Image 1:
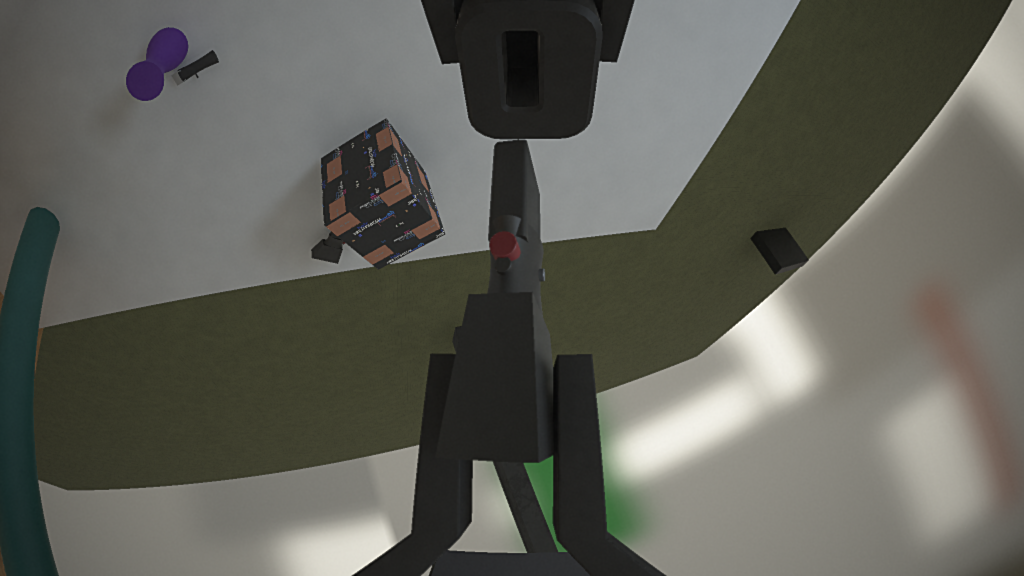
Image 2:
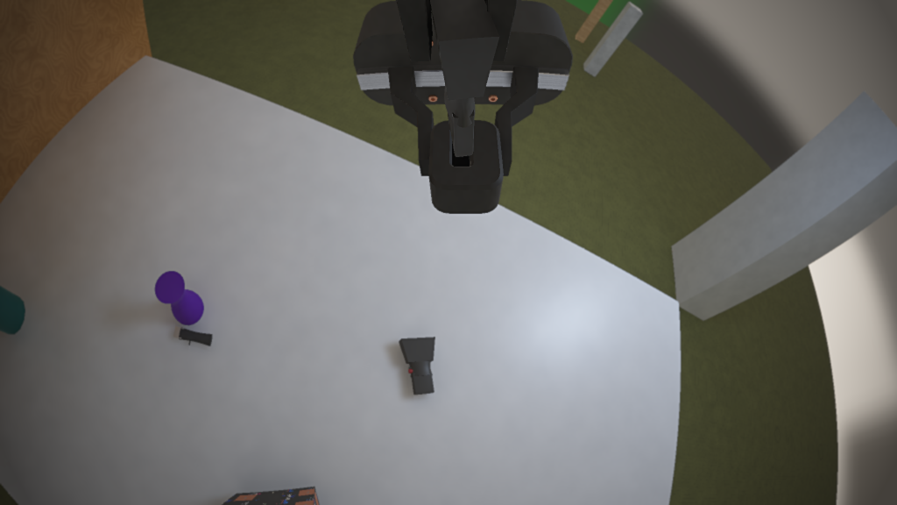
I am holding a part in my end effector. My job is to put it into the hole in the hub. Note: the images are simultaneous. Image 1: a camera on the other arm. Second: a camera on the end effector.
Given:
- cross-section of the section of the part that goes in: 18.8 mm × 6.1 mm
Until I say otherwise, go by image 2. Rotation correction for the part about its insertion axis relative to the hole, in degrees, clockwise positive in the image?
+8
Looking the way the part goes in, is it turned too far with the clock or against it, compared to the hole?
Against it
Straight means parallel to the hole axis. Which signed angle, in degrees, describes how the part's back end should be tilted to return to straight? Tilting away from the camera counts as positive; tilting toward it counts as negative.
+5°
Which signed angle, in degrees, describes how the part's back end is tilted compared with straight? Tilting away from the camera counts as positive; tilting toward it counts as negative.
-5°
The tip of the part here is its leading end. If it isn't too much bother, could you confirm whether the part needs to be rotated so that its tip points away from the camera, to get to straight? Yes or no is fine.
No
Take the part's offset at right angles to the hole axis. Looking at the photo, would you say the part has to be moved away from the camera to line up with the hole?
Yes
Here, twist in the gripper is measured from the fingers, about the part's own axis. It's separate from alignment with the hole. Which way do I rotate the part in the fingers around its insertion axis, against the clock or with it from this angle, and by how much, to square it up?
With the clock, 8°
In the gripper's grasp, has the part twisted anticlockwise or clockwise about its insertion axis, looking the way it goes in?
Anticlockwise
